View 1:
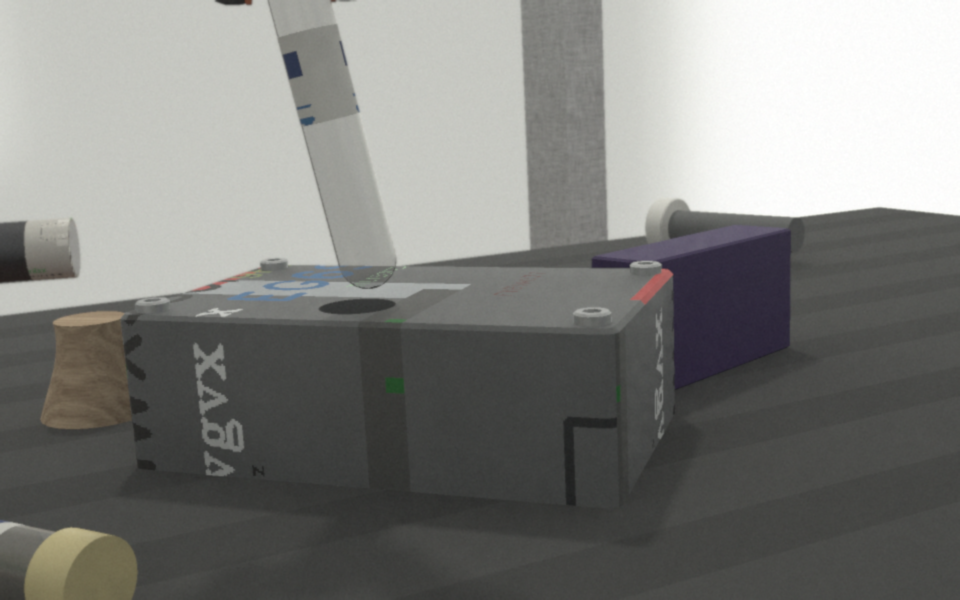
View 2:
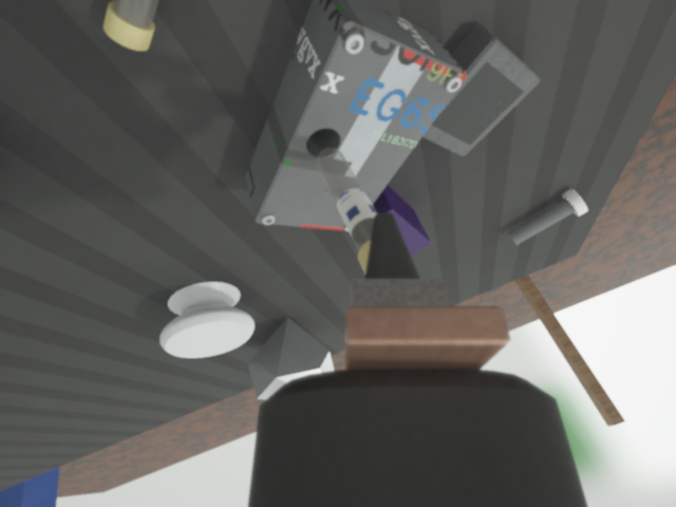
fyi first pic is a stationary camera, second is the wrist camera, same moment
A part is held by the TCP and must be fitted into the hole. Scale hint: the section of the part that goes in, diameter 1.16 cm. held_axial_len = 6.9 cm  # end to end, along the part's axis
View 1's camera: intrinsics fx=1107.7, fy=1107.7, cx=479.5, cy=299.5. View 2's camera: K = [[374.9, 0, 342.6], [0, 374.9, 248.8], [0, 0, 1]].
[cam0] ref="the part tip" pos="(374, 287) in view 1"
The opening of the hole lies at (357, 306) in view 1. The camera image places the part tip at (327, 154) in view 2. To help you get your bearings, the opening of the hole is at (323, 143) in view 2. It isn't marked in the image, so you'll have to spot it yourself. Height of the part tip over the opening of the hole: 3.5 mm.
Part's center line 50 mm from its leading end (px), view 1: (308, 36)
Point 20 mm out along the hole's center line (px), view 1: (350, 206)
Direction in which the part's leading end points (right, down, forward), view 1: [0.23, 0.95, 0.21]
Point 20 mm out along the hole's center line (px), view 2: (336, 175)
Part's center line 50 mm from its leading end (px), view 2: (366, 228)
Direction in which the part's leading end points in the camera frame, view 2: [-0.30, -0.68, 0.67]
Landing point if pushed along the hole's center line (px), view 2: (325, 149)
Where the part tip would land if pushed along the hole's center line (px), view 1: (375, 304)

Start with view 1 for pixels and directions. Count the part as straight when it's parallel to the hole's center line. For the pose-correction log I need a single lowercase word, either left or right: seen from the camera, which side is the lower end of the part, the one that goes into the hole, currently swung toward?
right

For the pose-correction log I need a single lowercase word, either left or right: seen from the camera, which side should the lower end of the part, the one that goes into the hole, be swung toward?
left

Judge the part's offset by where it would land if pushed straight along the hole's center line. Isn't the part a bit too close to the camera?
No

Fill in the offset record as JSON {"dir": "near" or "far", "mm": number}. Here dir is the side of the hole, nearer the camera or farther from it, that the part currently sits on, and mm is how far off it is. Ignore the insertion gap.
{"dir": "far", "mm": 0.7}

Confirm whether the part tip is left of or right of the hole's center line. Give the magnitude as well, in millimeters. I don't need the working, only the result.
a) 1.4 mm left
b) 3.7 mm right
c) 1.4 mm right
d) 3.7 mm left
b

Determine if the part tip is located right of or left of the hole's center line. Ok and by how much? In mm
Right, 3.7 mm
